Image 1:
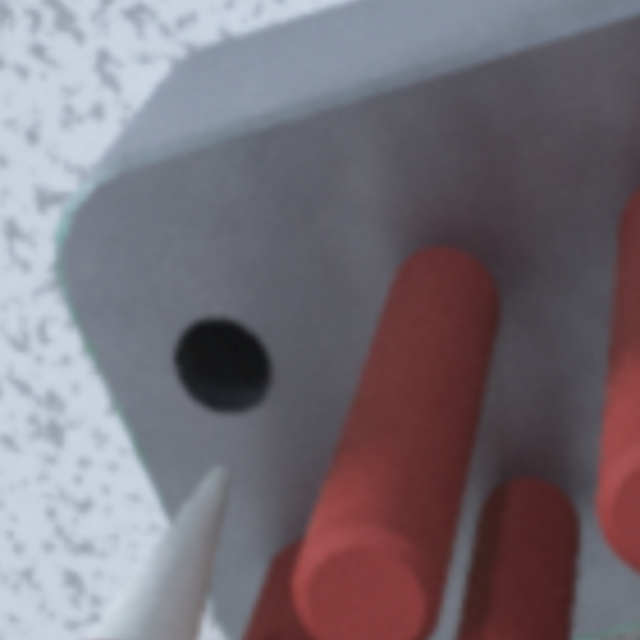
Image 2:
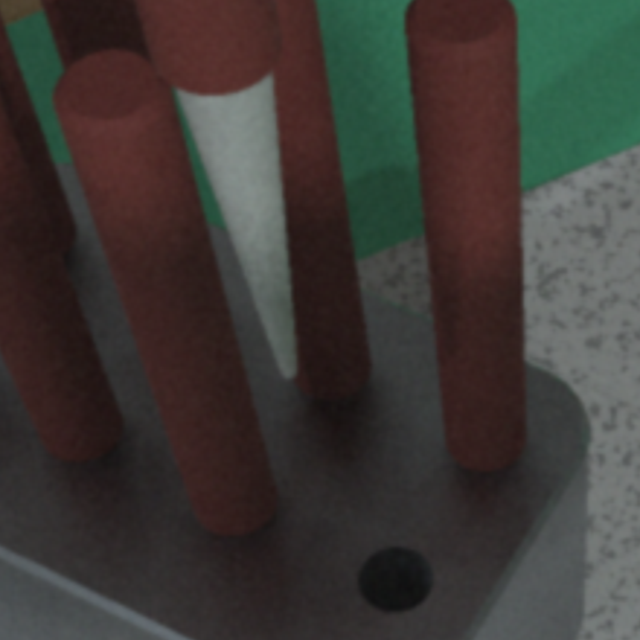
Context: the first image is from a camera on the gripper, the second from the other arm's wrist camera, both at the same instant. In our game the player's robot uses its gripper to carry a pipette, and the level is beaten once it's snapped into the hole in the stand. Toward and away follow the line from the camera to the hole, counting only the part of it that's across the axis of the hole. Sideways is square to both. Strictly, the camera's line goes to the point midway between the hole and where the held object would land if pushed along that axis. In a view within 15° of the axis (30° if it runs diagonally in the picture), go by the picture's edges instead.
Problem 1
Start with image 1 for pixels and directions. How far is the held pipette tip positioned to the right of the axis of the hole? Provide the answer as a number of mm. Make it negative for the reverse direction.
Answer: 3.2

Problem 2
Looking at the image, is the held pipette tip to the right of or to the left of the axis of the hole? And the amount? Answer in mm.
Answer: right, 3.2 mm

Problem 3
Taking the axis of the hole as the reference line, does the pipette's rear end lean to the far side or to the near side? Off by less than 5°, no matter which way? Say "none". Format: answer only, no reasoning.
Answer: none

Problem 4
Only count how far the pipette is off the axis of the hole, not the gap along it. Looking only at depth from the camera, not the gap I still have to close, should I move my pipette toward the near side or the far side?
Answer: Toward the far side.

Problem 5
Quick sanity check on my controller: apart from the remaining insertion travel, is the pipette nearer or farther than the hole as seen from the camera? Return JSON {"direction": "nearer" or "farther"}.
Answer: {"direction": "nearer"}
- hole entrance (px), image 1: (223, 366)
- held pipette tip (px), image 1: (219, 476)
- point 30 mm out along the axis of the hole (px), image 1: (162, 491)
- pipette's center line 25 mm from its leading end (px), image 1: (160, 614)
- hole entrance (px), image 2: (395, 579)
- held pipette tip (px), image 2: (289, 371)
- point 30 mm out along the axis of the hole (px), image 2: (371, 428)
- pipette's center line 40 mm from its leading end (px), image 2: (216, 47)
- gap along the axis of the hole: 37.2 mm
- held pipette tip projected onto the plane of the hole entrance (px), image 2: (333, 568)
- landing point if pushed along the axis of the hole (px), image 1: (287, 322)

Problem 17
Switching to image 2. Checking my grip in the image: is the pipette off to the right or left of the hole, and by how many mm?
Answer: Left, 6.5 mm

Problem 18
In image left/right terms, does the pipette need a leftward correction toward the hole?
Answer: No
